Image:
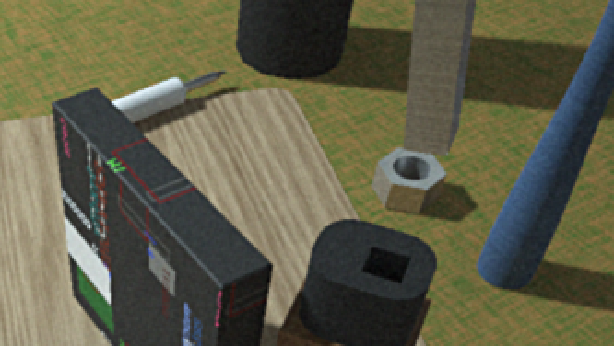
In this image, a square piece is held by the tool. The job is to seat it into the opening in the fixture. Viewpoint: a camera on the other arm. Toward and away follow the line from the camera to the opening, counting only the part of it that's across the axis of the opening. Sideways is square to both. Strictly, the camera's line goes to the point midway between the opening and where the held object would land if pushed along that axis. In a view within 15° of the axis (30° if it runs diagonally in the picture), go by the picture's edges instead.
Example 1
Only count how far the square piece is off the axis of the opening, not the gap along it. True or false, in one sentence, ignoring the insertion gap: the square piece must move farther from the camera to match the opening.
True, it must move farther from the camera.
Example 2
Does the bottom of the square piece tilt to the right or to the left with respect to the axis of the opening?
Right
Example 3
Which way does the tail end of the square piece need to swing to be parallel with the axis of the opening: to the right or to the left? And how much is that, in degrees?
10° right
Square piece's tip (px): (430, 142)
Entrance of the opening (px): (387, 264)
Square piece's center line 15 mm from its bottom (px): (437, 78)
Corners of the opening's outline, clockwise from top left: (373, 245), (411, 257), (401, 283), (362, 271)
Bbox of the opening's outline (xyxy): [362, 245, 411, 283]
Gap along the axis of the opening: 42.2 mm
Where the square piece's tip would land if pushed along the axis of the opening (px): (385, 281)
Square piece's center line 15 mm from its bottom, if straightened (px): (451, 78)
